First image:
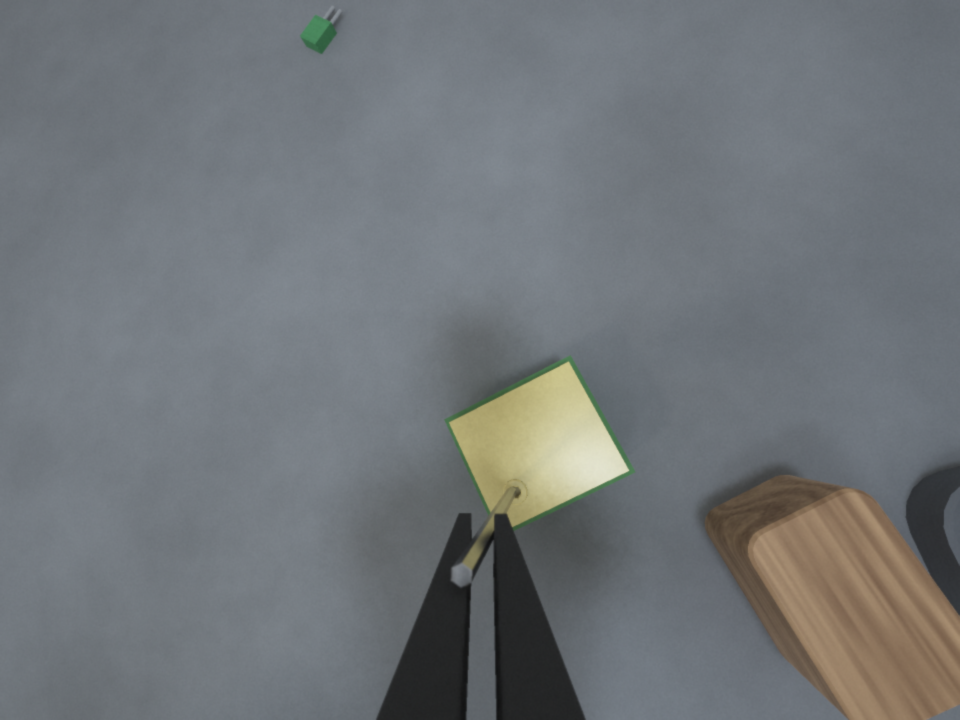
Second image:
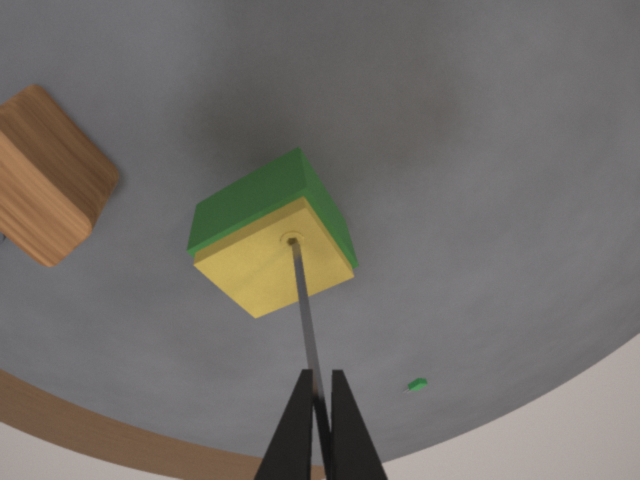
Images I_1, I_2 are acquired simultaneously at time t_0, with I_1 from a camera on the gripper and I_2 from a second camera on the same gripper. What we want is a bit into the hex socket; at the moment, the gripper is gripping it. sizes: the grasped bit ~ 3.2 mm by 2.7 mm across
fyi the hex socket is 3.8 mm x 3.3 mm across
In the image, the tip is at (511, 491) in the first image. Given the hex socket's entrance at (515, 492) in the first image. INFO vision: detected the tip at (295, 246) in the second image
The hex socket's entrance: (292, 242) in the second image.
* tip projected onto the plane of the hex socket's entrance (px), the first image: (512, 490)
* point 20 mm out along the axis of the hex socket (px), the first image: (509, 504)
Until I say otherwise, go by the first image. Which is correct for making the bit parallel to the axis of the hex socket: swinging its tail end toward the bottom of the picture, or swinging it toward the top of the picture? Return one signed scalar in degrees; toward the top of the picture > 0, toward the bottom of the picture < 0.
-1
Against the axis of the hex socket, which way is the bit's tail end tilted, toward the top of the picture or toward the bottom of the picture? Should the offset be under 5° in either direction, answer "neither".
neither
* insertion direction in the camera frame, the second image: [-0.13, -0.67, 0.73]
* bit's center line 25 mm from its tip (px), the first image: (502, 506)
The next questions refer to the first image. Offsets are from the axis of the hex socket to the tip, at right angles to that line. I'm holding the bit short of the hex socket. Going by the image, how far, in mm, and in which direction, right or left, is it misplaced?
0.9 mm, left
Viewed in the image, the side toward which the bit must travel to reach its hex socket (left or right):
Right
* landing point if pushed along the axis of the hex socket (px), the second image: (295, 243)
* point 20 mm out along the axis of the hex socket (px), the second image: (297, 289)
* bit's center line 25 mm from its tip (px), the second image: (304, 308)
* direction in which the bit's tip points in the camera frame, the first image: [0.17, 0.17, 0.97]
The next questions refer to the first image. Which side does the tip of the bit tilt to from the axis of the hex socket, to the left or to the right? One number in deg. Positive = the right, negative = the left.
1
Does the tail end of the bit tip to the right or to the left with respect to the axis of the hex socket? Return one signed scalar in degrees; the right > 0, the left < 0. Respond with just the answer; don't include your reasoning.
-1
